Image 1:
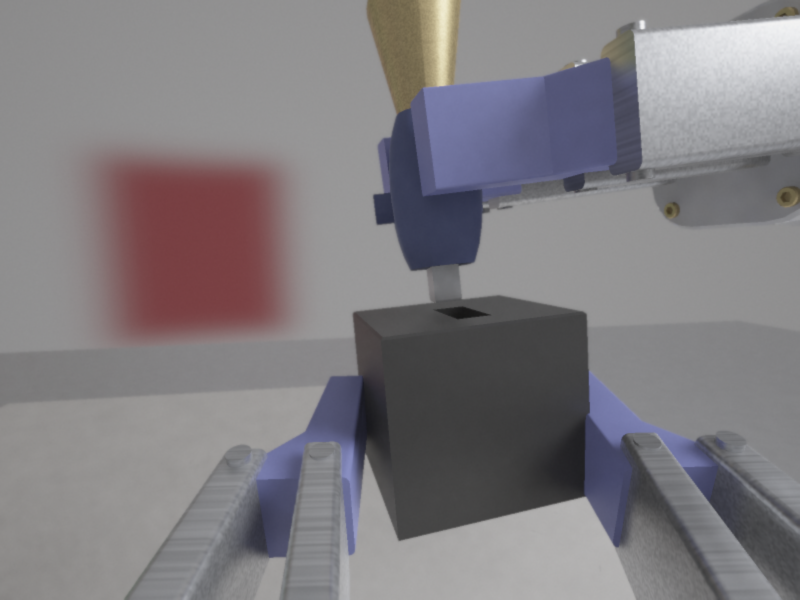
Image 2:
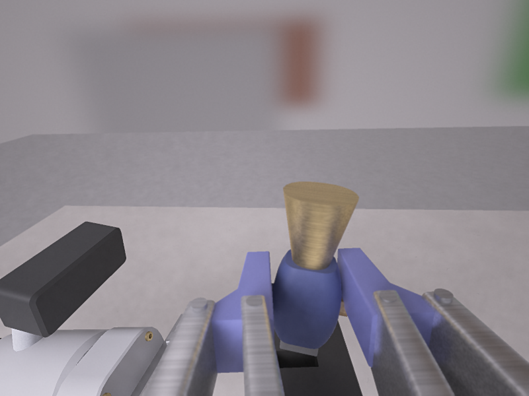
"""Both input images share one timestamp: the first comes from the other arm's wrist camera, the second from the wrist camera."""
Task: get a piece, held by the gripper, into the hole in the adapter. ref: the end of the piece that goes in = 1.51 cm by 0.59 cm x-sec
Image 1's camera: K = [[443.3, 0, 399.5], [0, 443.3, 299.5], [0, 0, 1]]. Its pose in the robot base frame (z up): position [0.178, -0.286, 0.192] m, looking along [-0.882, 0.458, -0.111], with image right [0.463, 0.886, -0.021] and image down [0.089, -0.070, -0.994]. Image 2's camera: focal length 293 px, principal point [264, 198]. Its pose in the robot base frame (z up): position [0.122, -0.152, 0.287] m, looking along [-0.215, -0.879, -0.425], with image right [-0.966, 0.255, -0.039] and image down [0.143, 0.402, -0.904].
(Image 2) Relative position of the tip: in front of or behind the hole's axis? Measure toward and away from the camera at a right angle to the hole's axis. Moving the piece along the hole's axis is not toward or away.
behind

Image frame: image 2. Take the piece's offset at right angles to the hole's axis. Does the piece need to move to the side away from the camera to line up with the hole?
No

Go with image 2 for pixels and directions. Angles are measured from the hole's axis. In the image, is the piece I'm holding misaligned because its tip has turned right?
No

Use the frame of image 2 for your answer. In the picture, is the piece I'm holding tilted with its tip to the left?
Yes

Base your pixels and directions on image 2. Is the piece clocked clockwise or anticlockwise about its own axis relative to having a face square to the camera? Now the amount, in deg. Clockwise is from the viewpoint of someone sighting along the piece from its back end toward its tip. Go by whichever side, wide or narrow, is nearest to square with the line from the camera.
1° anticlockwise

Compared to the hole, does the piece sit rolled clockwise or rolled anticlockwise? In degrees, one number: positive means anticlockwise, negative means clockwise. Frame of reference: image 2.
-12

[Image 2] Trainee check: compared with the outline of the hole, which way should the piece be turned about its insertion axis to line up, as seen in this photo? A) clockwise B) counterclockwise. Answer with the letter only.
B

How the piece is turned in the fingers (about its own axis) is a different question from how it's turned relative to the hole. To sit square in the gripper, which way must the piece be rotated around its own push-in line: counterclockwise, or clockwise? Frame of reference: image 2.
It must be rotated counterclockwise, by 12 degrees.

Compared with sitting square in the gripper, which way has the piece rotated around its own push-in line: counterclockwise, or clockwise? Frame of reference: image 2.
It has rotated clockwise, by 12 degrees.

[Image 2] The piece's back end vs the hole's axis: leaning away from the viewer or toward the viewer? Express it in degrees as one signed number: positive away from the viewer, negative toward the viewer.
1

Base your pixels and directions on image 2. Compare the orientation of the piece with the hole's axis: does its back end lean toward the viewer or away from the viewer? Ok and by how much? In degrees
1° away

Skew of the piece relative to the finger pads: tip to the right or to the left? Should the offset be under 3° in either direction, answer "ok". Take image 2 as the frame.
left

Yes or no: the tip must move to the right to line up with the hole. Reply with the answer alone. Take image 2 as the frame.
no
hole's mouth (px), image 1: [460, 312]
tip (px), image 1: [444, 300]
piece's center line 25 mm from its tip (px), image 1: [433, 193]
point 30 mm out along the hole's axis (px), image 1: [451, 180]
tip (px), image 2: [298, 346]
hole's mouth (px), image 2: [295, 358]
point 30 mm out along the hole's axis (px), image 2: [296, 299]
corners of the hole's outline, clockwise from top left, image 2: [273, 351], [315, 349], [318, 366], [274, 368]
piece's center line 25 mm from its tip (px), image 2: [305, 297]
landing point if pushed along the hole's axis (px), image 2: [298, 352]
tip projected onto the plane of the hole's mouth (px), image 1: [445, 312]

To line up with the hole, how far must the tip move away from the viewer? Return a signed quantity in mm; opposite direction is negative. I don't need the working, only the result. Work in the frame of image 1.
-0.4

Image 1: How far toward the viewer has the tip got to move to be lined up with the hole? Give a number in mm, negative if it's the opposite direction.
0.4

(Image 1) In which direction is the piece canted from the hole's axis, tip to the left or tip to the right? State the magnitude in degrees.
2° right

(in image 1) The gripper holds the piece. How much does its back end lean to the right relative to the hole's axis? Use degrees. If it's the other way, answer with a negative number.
-2
